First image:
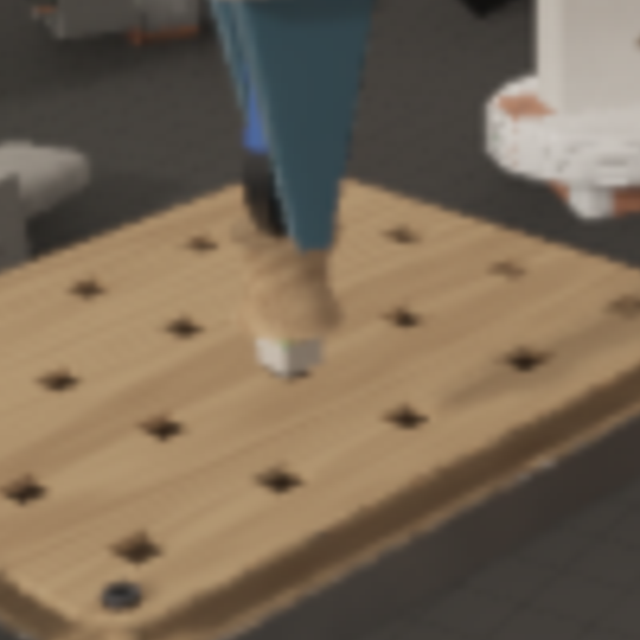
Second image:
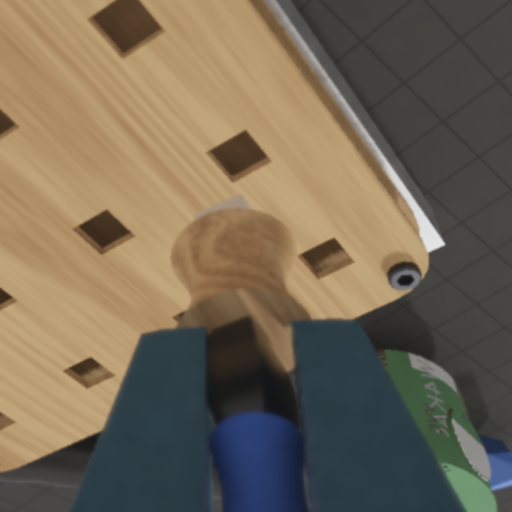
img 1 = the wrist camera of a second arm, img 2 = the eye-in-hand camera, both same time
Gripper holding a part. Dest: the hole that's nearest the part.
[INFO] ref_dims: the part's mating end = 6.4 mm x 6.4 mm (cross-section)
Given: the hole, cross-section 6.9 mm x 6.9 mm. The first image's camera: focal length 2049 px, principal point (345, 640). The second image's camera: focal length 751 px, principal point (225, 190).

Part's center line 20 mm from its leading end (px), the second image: (245, 345)
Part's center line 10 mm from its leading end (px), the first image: (288, 294)
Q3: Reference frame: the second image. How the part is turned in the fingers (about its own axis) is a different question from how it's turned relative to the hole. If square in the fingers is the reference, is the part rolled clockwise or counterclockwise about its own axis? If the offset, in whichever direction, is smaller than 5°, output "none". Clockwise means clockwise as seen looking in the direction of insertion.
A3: Counterclockwise
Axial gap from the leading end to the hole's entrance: 16.4 mm
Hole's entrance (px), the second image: (239, 157)
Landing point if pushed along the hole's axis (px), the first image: (299, 469)
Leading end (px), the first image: (291, 362)
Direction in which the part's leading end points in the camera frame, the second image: [-0.08, -0.61, 0.79]
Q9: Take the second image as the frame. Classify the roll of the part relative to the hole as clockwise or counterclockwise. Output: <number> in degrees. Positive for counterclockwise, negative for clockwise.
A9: -8
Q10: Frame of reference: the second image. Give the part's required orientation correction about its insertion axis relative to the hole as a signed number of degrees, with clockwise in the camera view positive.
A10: -8°
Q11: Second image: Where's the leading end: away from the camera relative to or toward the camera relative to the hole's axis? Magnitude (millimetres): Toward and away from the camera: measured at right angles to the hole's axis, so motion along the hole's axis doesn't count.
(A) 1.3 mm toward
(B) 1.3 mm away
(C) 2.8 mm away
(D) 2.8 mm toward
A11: D
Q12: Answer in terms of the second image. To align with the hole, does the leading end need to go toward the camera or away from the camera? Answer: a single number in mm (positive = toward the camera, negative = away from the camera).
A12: -2.8
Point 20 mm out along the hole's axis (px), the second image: (246, 255)
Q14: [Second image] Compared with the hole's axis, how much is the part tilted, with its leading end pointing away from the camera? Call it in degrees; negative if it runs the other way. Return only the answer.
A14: 2
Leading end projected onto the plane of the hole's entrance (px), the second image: (225, 142)
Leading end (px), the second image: (229, 220)
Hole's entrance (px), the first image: (282, 478)
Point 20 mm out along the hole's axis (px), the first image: (271, 345)
